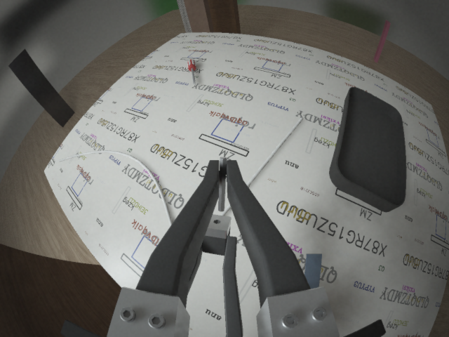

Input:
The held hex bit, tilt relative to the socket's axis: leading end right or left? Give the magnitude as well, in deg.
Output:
0°
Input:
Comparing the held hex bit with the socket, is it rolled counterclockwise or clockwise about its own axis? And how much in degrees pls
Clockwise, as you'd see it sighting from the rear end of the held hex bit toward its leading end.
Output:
Can't tell exactly from this view: probably between 18° clockwise and 44° counterclockwise. I'd look again from closer, or from another side.
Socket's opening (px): (217, 221)
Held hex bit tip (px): (221, 210)
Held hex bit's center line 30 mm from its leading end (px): (223, 170)
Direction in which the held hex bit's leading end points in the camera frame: [-0.04, 0.96, 0.28]
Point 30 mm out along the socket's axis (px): (218, 183)
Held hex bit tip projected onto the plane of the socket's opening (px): (220, 221)
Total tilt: 0°
